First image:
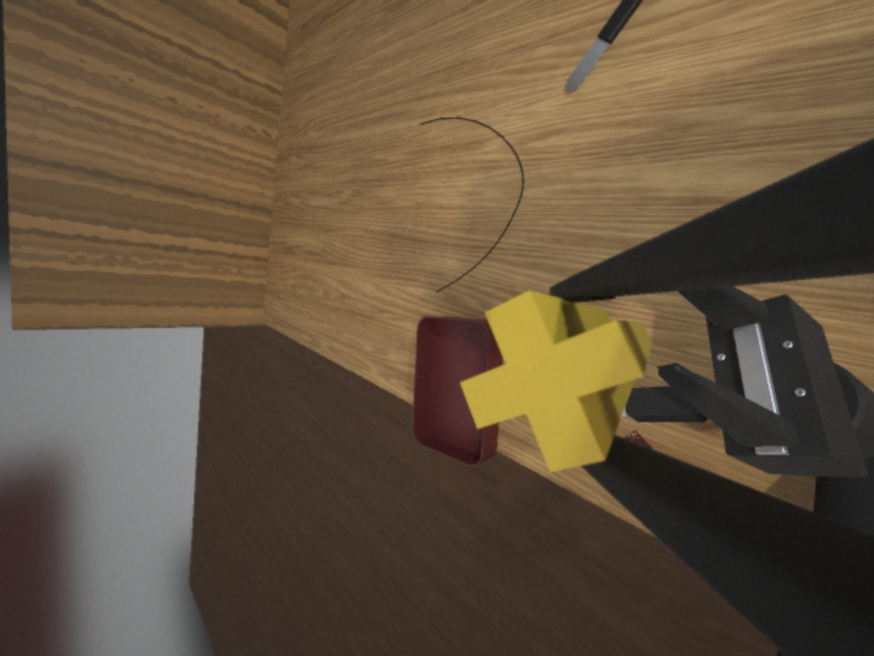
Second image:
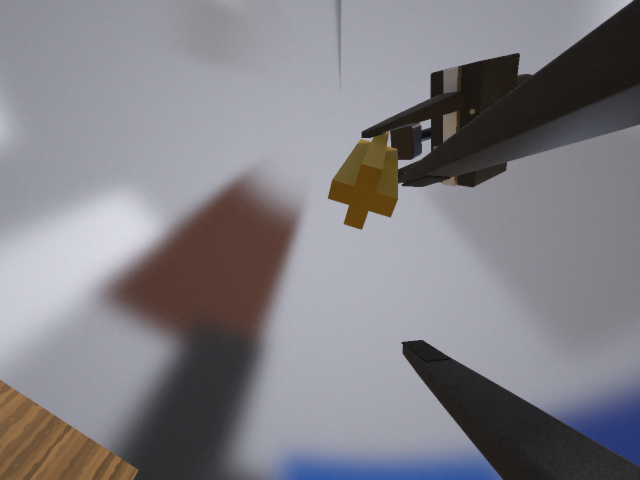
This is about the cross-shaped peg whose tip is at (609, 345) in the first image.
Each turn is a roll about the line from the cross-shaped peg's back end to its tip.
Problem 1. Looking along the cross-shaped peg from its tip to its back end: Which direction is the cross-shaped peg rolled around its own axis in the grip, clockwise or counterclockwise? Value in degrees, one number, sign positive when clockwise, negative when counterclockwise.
+24
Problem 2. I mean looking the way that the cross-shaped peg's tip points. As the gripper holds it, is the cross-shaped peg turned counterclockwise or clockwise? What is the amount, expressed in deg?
24° counterclockwise
